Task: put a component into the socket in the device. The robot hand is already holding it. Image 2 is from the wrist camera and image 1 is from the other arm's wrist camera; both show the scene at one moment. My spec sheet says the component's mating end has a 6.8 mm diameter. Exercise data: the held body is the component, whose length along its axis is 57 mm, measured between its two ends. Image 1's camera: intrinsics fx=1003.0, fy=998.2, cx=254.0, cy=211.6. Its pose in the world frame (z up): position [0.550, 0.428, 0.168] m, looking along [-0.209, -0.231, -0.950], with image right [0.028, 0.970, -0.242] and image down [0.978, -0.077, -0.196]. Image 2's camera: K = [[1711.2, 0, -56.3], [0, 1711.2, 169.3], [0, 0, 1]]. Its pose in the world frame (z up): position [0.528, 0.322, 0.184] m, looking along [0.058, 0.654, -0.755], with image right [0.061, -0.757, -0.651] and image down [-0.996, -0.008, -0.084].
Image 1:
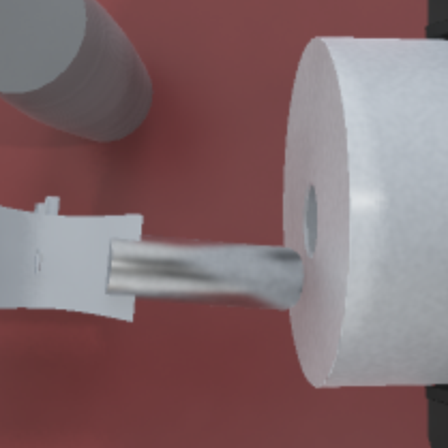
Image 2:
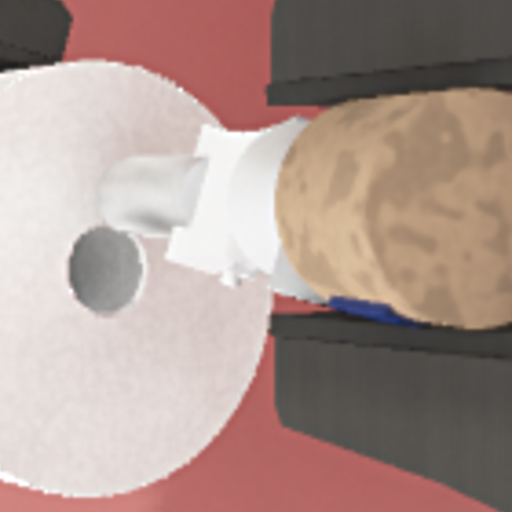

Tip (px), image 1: (291, 279)
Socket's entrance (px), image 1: (310, 220)
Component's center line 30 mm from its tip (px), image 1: (8, 257)
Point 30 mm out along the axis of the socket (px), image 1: (27, 220)
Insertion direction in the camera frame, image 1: [0.99, 0.00, 0.13]
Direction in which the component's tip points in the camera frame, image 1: [0.92, 0.09, 0.37]
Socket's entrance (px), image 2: (107, 269)
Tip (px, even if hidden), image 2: (132, 195)
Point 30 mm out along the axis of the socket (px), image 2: (341, 281)
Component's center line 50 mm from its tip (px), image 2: (417, 206)
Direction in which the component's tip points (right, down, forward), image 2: [-0.22, 0.00, 0.98]
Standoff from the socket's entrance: 2.1 mm
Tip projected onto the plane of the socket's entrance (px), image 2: (118, 196)
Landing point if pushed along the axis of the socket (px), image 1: (311, 279)

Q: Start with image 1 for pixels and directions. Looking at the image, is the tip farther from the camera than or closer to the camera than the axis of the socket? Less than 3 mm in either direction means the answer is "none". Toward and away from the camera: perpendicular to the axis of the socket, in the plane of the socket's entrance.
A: none

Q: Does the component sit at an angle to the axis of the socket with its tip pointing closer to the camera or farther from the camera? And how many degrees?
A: Farther, 14°

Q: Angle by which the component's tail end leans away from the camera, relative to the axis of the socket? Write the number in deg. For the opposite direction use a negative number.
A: -14

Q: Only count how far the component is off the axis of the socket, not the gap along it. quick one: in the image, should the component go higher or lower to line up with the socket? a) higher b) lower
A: a

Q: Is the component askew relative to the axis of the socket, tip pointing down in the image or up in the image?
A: Down

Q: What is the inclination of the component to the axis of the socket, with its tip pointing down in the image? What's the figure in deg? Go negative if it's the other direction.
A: +5
